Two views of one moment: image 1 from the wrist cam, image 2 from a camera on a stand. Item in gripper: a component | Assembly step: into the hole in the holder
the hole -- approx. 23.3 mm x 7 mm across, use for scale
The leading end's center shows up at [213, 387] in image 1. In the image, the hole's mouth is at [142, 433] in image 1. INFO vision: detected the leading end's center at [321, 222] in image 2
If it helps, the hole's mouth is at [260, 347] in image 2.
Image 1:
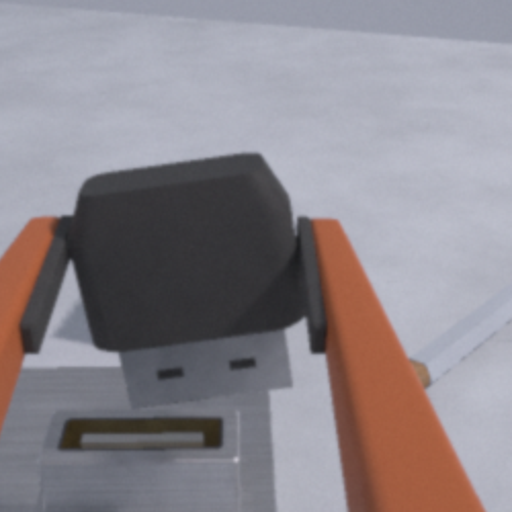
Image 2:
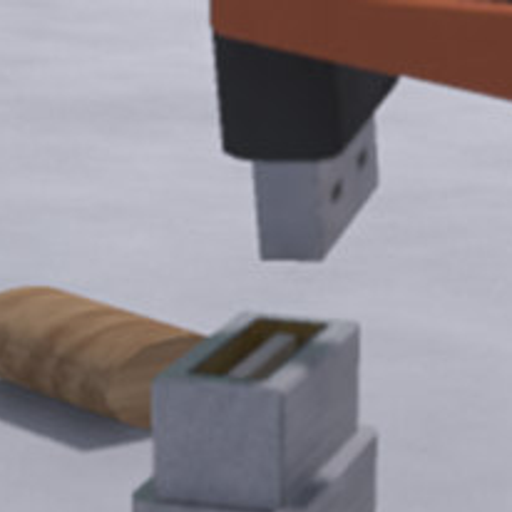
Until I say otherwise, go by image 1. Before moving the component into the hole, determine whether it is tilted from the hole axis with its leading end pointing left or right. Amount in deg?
Right, 8°

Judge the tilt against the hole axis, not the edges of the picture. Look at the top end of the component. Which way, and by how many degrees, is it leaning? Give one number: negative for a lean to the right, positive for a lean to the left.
+8°

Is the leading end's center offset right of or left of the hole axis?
Right

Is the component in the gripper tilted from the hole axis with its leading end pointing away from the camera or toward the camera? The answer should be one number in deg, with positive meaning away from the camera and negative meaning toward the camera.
-4

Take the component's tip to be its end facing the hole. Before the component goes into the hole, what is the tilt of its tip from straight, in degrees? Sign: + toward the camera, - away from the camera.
+4°

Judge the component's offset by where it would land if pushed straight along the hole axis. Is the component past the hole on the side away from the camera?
No

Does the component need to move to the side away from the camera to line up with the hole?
Yes

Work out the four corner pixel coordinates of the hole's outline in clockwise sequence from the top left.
[68, 420], [220, 418], [219, 447], [59, 449]

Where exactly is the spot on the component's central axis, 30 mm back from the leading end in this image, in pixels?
[174, 187]

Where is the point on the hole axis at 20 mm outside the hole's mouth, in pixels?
[134, 318]

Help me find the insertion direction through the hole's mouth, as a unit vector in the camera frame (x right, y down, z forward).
[-0.01, 0.89, 0.46]

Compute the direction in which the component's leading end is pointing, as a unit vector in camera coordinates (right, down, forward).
[0.14, 0.90, 0.42]

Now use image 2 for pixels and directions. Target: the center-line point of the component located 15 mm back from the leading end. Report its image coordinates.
[311, 72]

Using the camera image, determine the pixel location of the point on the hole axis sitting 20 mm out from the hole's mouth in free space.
[262, 139]

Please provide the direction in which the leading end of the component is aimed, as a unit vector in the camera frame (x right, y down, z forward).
[0.04, 0.86, 0.50]

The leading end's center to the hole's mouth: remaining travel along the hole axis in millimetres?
10 mm

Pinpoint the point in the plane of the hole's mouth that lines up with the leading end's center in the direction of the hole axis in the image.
[319, 325]

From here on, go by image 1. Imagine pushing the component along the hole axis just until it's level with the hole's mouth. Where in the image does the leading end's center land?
[214, 445]
